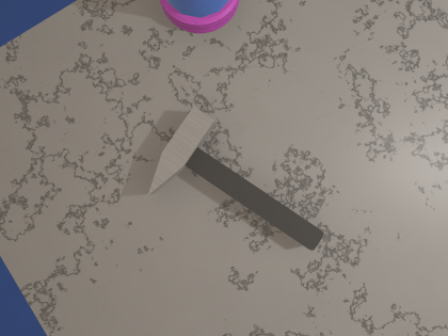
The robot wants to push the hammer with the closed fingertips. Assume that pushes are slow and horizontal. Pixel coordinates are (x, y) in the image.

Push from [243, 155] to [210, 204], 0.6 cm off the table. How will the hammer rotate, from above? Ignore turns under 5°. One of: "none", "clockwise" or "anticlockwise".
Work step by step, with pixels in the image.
In the image, it goes mostly down.
The center of mass is at [190, 151].
The push's line passes right of the center of mass.
Pushing down, right of the center of mass, turns it clockwise.
Answer: clockwise
